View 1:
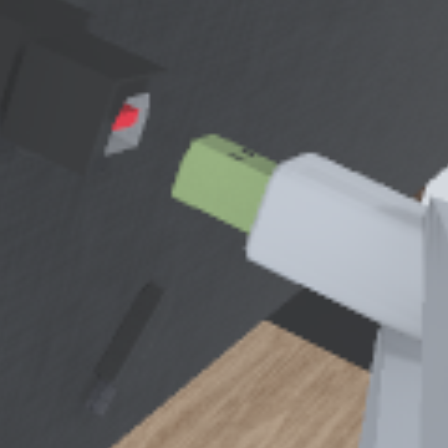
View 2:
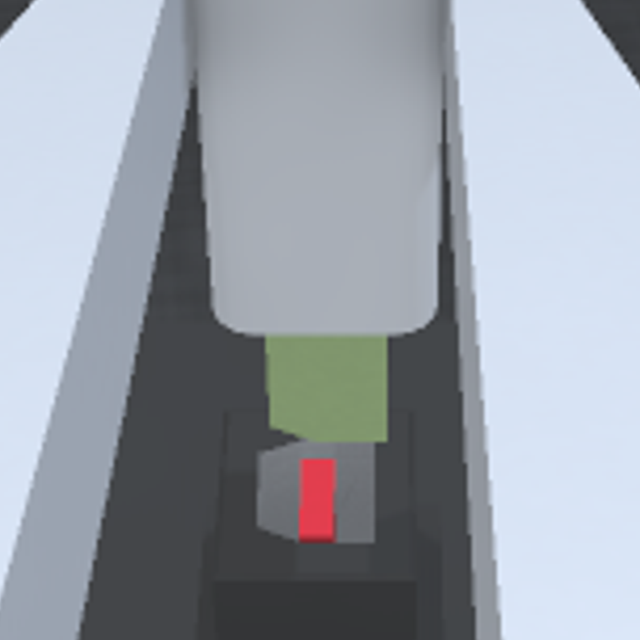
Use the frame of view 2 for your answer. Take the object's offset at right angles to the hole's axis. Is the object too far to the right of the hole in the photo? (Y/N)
Y

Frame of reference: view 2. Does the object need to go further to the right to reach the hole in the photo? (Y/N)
N

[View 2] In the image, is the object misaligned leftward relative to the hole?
No
